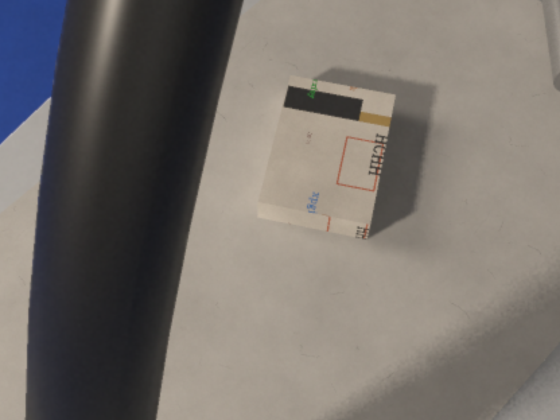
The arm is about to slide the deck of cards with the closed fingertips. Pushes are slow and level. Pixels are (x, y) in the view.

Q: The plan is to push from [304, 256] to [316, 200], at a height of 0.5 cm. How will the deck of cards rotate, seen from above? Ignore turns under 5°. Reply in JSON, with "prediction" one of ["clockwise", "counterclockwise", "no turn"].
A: {"prediction": "no turn"}
